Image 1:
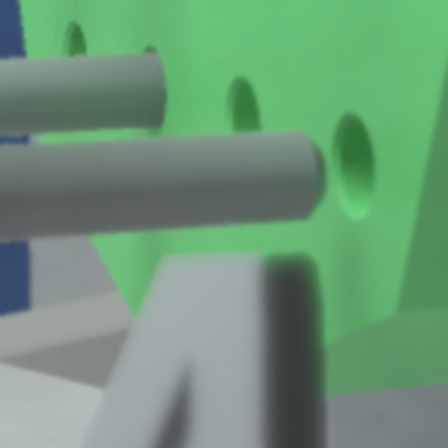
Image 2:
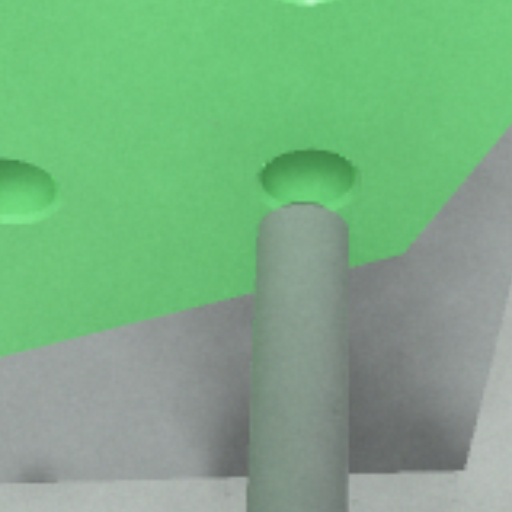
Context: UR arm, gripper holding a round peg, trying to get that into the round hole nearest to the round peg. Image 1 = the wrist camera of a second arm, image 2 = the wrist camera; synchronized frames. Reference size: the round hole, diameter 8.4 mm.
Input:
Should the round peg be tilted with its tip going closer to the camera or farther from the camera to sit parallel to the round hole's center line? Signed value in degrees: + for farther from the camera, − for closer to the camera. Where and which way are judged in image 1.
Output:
+3

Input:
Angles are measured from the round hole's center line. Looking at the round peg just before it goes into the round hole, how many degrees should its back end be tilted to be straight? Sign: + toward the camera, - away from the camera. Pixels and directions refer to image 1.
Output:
+3°

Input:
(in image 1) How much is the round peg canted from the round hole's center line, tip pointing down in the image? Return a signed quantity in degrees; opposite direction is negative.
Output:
0

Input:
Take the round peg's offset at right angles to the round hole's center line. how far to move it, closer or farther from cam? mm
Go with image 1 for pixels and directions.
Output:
closer, 1 mm

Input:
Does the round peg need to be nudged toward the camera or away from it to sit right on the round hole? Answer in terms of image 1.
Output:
Toward it
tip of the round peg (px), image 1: [316, 174]
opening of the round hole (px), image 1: [352, 165]
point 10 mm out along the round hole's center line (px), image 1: [248, 172]
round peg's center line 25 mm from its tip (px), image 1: [41, 191]
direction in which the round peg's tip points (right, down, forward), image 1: [0.93, -0.04, 0.37]
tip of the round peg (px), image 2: [303, 218]
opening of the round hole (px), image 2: [308, 183]
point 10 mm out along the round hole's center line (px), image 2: [311, 279]
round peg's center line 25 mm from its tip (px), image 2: [297, 476]
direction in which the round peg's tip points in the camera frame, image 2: [0.03, -0.91, 0.42]
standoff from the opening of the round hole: 3 mm
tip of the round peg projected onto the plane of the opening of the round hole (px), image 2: [302, 188]
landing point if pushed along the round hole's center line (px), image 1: [350, 172]
